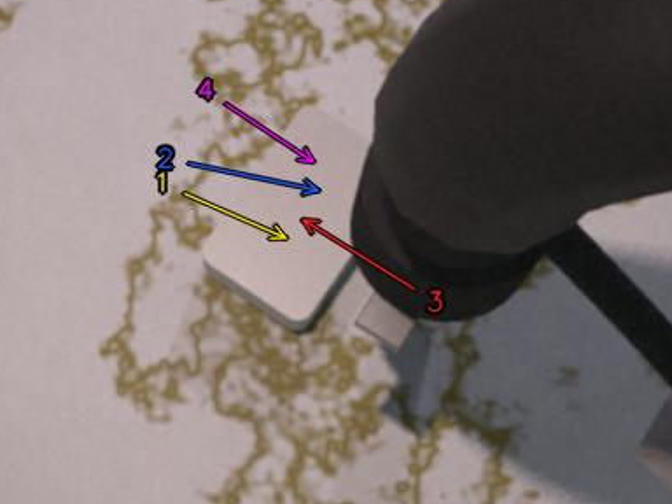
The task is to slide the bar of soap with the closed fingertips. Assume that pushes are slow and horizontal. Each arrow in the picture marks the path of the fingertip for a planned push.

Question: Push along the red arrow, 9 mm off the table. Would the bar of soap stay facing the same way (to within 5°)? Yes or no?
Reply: Yes
